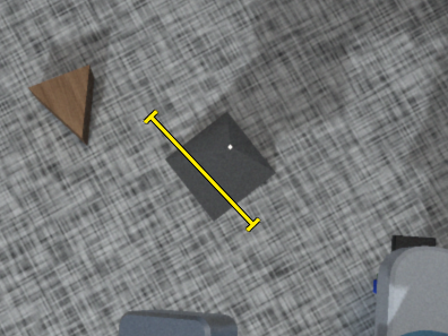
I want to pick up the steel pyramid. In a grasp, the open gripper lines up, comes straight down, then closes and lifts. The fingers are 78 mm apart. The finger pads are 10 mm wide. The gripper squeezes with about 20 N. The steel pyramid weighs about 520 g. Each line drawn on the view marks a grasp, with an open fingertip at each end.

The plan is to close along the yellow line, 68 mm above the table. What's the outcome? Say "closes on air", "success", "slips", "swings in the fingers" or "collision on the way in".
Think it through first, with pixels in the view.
Open fingertips: [150, 116] and [253, 224]
Way in: clear.
Between the pads: nothing. They close 7 mm to the side of it.
Answer: closes on air
